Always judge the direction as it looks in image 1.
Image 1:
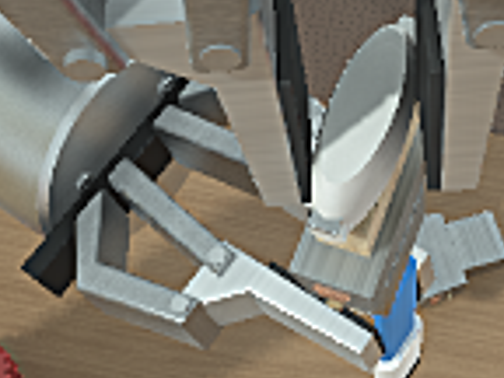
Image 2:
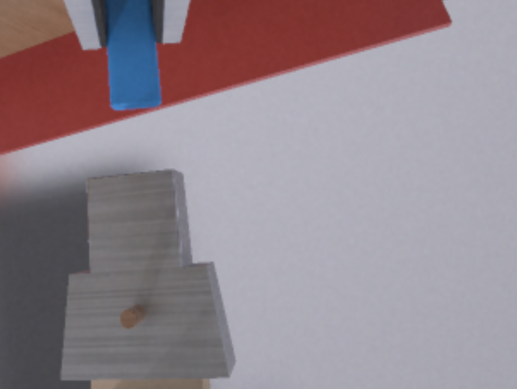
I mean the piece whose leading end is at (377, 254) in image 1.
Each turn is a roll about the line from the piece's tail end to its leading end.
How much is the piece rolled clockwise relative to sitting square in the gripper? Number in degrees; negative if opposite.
24

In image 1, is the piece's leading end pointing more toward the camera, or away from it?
Away
